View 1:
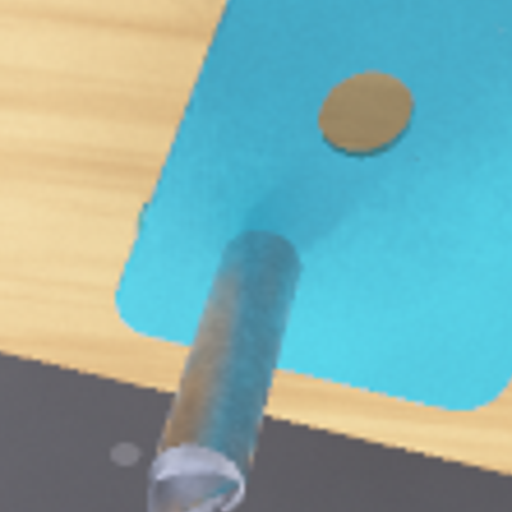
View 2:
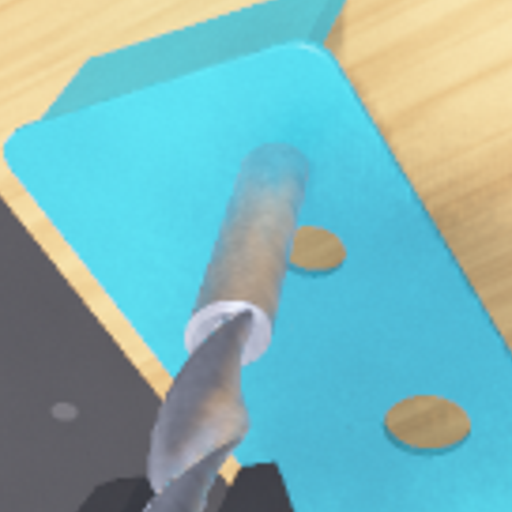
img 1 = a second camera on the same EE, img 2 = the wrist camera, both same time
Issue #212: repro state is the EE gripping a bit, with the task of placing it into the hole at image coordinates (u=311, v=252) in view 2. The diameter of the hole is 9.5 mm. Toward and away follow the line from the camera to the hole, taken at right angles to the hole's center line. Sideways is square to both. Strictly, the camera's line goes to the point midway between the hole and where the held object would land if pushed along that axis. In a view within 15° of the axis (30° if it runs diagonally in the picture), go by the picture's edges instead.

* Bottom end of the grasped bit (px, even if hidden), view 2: (275, 168)
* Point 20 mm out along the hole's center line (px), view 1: (394, 226)
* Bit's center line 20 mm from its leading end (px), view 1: (227, 377)

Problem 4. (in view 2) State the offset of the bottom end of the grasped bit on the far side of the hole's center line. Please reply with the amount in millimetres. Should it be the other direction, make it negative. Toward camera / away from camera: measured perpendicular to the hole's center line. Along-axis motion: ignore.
-15.2

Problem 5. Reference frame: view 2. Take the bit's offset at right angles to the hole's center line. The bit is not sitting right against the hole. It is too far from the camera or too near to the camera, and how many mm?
Too near to the camera, by 15.2 mm.
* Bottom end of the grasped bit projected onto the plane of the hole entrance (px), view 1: (259, 243)
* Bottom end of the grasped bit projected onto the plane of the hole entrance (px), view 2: (283, 152)
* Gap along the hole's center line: 3.2 mm

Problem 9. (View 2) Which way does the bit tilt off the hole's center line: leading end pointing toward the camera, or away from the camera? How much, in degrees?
13 degrees away

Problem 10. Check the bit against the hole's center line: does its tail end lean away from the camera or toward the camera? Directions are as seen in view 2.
Toward
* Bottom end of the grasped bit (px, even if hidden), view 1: (261, 260)
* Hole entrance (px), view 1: (366, 115)
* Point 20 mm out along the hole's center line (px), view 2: (264, 364)

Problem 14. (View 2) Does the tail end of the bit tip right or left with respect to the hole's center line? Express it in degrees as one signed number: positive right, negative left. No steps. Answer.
6

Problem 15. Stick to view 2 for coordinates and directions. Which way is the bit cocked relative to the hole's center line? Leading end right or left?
Left

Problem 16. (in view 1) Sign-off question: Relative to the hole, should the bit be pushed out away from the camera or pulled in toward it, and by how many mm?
In toward the camera, 11.9 mm
